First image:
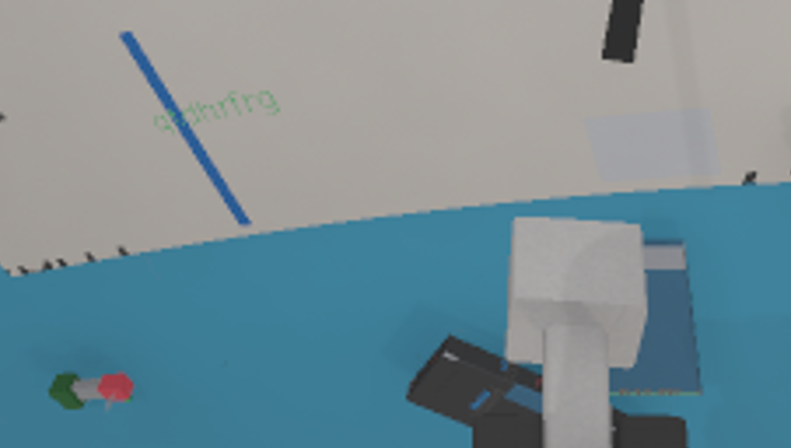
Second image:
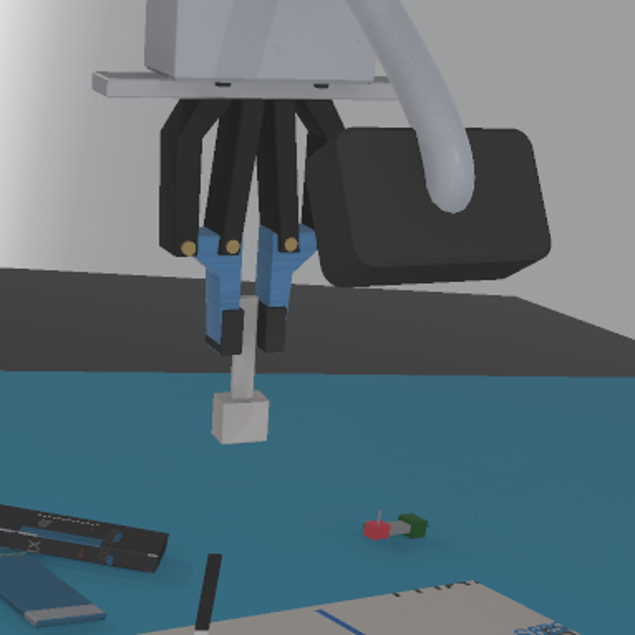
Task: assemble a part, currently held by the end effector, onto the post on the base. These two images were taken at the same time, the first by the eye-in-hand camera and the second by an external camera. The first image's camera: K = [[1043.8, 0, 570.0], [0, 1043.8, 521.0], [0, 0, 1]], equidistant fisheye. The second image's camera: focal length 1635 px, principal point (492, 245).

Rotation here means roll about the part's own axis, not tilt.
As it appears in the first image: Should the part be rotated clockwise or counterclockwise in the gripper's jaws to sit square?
counterclockwise

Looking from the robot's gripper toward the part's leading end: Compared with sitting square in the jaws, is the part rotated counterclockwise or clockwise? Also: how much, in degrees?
4.1° clockwise
